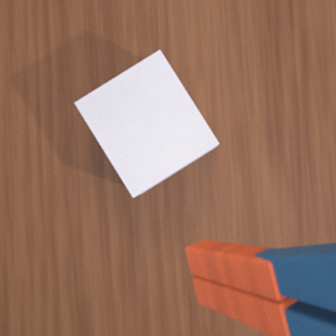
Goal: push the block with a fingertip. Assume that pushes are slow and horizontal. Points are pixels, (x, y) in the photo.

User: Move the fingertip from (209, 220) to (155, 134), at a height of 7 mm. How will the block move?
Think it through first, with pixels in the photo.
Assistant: In the photo, it goes mostly up.
The center of mass is at (150, 127).
The push's line passes through the center of mass.
Pushing up, through the center of mass, slides it with almost no turn.
Answer: It slides along with almost no turn.
